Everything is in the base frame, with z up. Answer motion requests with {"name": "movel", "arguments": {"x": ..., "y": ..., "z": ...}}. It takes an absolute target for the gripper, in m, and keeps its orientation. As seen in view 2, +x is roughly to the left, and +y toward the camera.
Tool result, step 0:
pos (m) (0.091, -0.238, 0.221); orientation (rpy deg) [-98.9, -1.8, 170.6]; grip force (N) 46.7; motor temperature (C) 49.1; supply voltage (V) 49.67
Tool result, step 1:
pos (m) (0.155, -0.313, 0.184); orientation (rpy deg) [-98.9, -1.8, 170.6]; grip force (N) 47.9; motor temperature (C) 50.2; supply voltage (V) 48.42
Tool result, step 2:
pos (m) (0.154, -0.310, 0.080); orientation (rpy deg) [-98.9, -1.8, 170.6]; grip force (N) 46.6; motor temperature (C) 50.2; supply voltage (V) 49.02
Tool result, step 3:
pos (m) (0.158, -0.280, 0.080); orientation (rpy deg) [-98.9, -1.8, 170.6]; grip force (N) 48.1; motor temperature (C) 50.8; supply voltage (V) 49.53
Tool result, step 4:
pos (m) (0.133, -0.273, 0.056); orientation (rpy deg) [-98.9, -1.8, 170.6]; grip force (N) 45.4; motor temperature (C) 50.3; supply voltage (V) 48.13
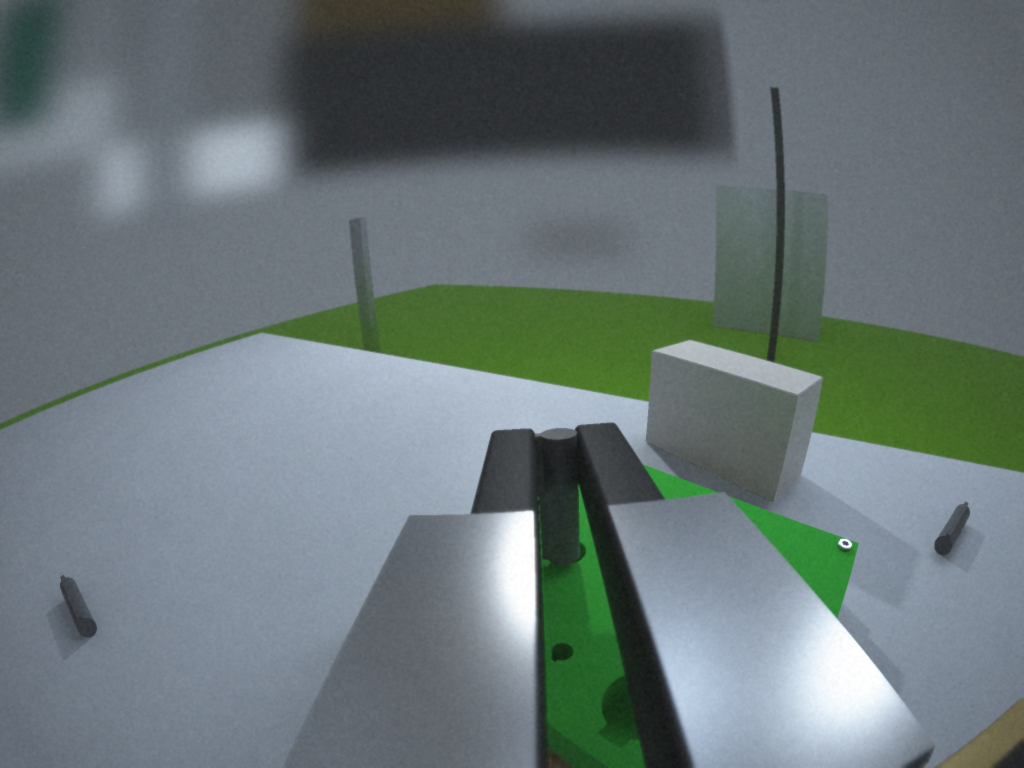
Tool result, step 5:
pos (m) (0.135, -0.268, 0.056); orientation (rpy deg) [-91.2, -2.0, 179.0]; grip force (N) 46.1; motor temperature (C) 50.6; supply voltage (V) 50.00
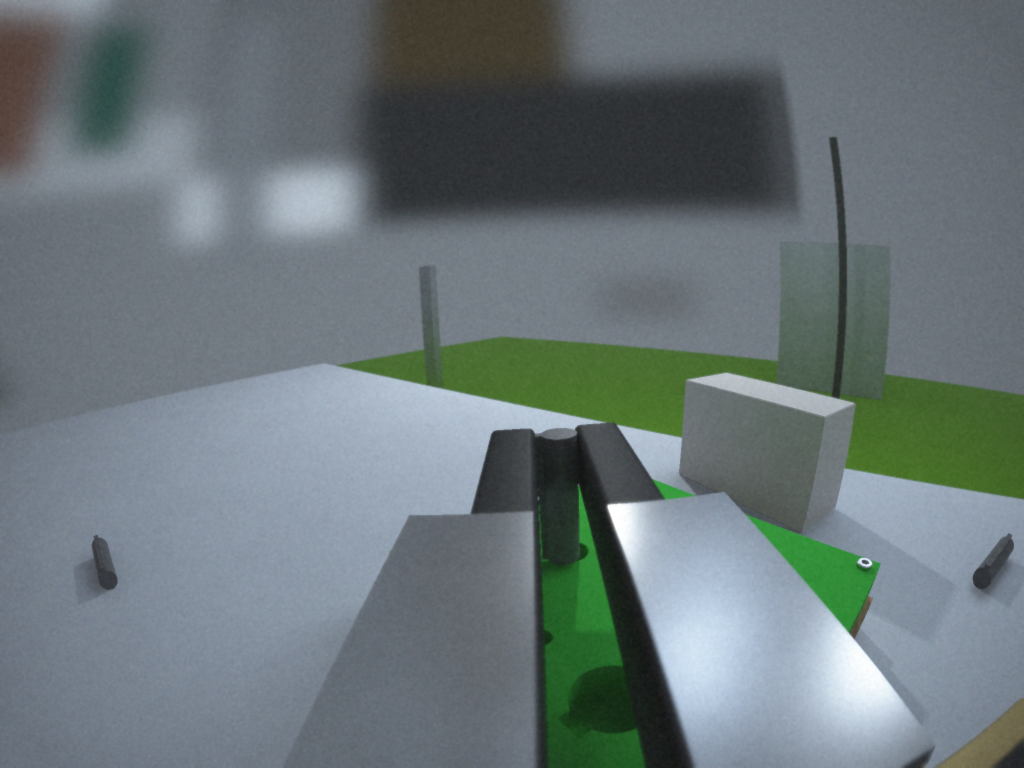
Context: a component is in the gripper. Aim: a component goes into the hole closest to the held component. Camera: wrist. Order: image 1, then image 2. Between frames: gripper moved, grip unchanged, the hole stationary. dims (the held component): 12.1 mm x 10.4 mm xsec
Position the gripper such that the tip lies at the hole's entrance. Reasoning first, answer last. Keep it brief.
Now at (0.135, -0.268, 0.056)
Move by (-0.003, -0.005, -0.002)
x: 0.135 - 0.003 = 0.132
y: -0.268 - 0.005 = -0.273
z: 0.056 - 0.002 = 0.054
Answer: {"name": "movel", "arguments": {"x": 0.132, "y": -0.273, "z": 0.054}}
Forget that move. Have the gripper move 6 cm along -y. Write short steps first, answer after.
Now at (0.135, -0.268, 0.056)
Move by (0.000, -0.060, 0.000)
x: 0.135 + 0.000 = 0.135
y: -0.268 - 0.060 = -0.328
z: 0.056 + 0.000 = 0.056
Answer: {"name": "movel", "arguments": {"x": 0.135, "y": -0.328, "z": 0.056}}
